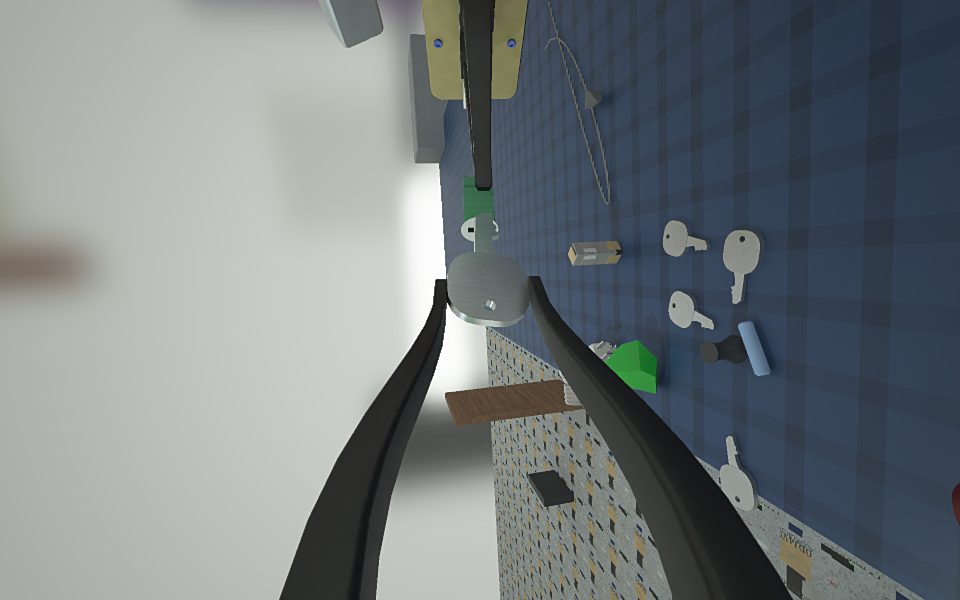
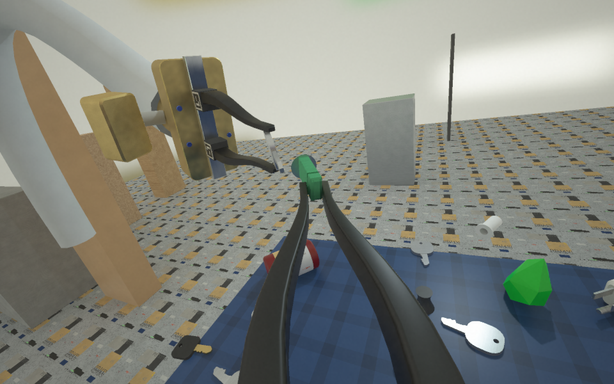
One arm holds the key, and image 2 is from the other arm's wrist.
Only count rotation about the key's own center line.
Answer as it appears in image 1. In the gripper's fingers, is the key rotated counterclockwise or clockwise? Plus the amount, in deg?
Clockwise, 11°
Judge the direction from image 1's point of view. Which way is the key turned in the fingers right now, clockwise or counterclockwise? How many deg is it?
Clockwise, 11°
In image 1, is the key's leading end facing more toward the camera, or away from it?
Away
